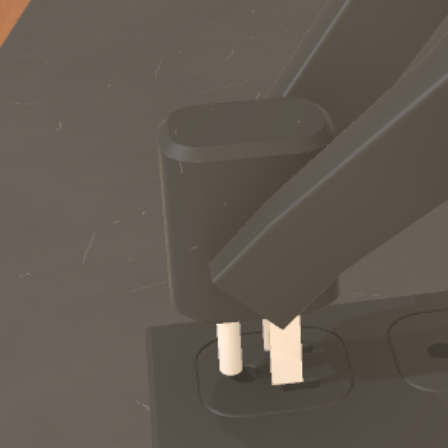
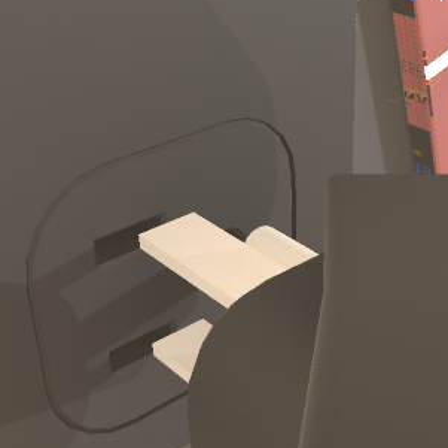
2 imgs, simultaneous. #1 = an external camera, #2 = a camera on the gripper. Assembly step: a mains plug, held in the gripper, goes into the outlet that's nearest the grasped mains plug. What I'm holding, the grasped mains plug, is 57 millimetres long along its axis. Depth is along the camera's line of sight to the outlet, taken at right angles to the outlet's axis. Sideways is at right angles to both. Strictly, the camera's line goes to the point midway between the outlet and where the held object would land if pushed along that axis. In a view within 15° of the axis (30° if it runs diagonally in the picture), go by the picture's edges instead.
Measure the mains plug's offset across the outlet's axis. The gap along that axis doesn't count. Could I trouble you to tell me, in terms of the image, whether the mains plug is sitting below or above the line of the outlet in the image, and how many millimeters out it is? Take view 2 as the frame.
Above, 3 mm
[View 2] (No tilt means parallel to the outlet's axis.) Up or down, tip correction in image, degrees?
Down 2°
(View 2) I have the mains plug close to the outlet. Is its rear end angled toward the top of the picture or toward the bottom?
Bottom
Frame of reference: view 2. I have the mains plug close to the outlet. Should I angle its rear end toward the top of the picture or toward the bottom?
Top
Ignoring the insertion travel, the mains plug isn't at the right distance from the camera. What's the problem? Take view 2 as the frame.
It's too far from the camera.
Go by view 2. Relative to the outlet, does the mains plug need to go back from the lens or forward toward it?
Forward toward the lens, 1 mm.
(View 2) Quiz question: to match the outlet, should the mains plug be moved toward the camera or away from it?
Toward it
